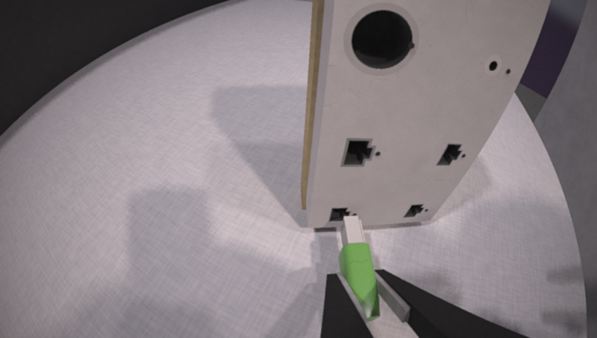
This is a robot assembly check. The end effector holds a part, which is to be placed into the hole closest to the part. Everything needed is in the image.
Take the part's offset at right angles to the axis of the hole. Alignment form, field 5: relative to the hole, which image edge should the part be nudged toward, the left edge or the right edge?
Left edge

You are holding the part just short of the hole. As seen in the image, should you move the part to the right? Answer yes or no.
No

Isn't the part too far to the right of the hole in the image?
Yes
